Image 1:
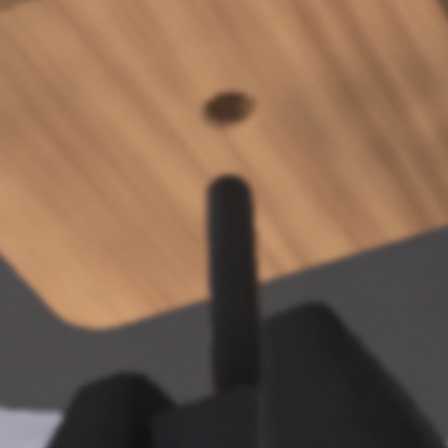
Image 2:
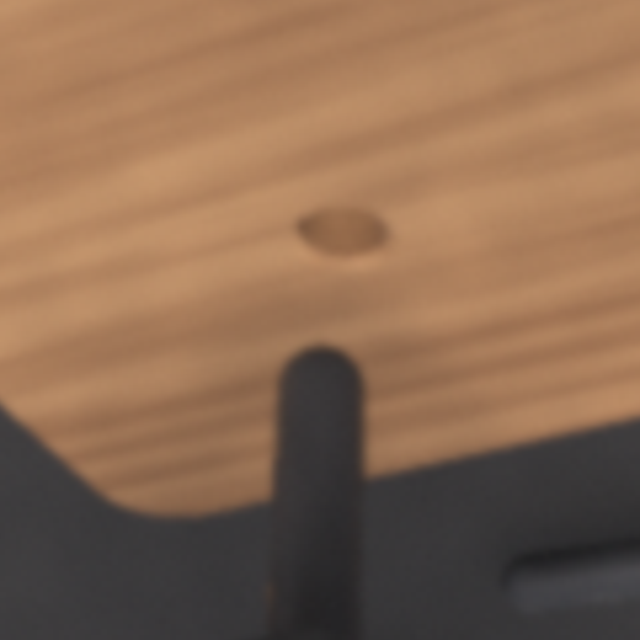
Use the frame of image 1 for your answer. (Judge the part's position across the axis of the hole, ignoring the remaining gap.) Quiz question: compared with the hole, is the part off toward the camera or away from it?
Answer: Away from it
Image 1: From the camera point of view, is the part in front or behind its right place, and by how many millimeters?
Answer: Behind, 0.8 mm
